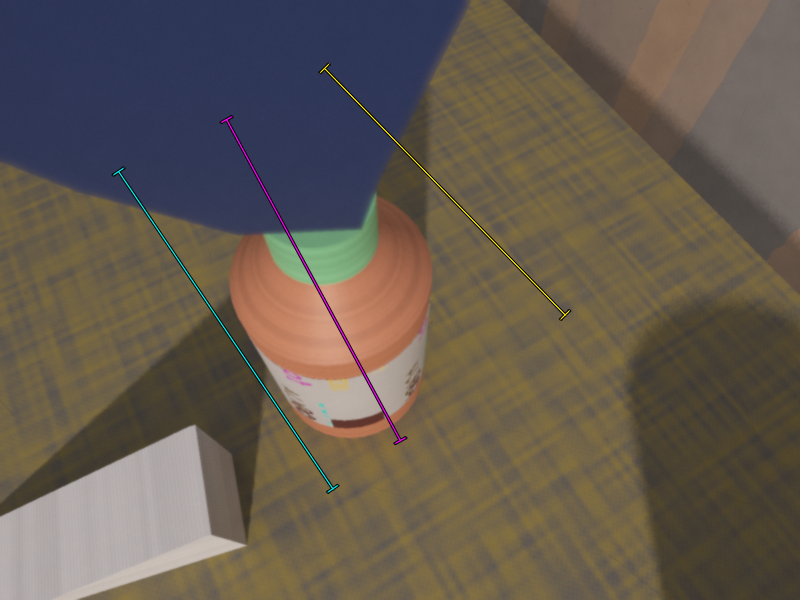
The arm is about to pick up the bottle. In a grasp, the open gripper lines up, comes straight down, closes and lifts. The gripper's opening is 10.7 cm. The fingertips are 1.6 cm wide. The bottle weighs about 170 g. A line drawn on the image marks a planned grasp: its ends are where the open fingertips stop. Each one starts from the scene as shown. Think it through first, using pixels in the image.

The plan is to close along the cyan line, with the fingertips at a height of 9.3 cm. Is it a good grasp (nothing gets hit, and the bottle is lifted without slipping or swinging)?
Open fingertips: [118, 171] and [332, 488]
Way in: clear.
Between the pads: nothing. They close 0.9 cm to the side of it.
Answer: No

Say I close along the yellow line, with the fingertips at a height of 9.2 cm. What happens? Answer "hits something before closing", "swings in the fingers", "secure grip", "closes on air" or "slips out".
Open fingertips: [324, 68] and [565, 314]
Way in: clear.
Between the pads: nothing. They close 1.1 cm to the side of it.
Answer: closes on air
